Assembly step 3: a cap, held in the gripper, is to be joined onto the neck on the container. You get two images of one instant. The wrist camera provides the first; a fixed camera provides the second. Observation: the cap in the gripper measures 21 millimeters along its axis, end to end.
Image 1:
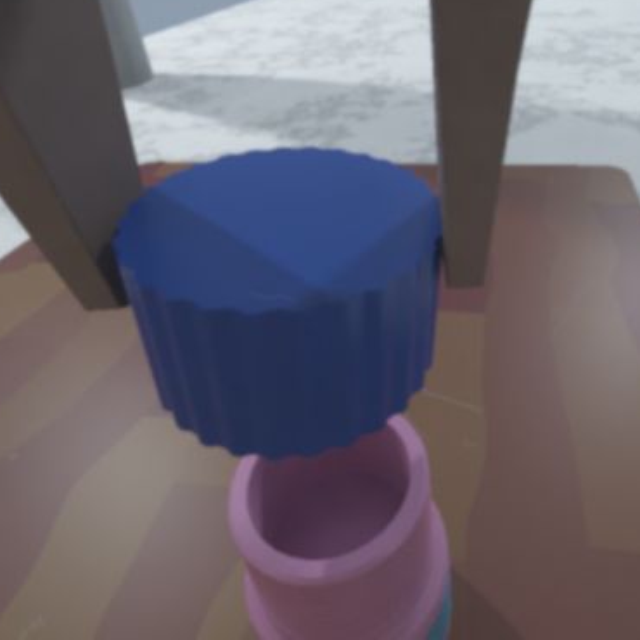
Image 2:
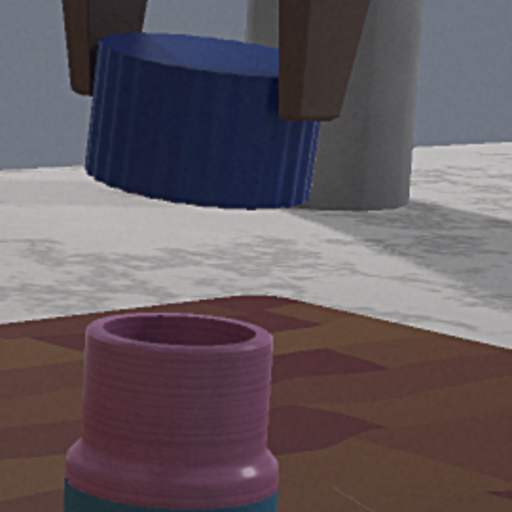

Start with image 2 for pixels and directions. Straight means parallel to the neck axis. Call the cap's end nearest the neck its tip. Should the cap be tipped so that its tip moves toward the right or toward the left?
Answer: Its tip should move toward the right.

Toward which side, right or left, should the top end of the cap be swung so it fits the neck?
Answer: left

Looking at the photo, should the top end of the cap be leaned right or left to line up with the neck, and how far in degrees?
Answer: Left, 4.3°

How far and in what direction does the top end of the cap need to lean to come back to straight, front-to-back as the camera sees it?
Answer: 4.4° away from the camera

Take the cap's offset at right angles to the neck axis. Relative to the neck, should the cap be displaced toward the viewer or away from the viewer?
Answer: Toward the viewer

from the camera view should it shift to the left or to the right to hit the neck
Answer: to the left

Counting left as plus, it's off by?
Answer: -1.6 mm

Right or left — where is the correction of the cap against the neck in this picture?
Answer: Left
